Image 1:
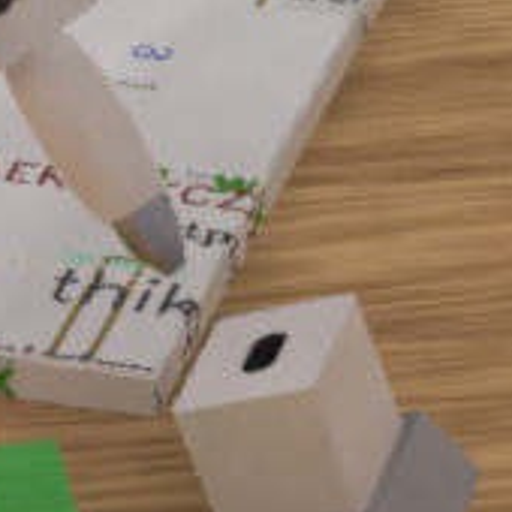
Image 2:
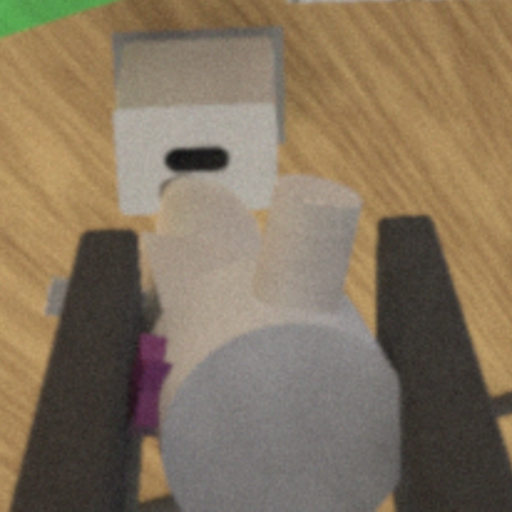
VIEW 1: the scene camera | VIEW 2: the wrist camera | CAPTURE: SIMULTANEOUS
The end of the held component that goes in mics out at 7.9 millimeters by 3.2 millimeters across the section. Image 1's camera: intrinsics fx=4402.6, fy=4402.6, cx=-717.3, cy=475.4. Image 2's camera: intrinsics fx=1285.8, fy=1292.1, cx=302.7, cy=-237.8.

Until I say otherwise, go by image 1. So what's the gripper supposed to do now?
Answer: Tilt the held component's back end 11° right and 17° towards the camera, pivoting on its tip. Twist it 16° counterclockwise, as seen from its back end. Move the held component 5 mm right and 2 mm towards the camera. Then push it straight in.

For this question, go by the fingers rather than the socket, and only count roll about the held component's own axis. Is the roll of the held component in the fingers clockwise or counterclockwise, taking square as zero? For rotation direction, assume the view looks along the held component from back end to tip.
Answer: clockwise
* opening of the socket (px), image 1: (264, 352)
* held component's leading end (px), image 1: (176, 270)
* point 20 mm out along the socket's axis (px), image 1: (202, 192)
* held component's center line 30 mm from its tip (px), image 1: (24, 36)
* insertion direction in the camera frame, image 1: [0.41, 0.84, 0.35]
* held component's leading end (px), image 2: (186, 180)
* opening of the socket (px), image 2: (197, 159)
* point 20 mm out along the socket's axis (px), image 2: (192, 265)
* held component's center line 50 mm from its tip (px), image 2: (267, 384)
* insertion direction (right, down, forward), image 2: [-0.05, -0.32, 0.95]
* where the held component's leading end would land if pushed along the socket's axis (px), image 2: (189, 122)
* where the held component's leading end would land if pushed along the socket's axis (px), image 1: (213, 365)
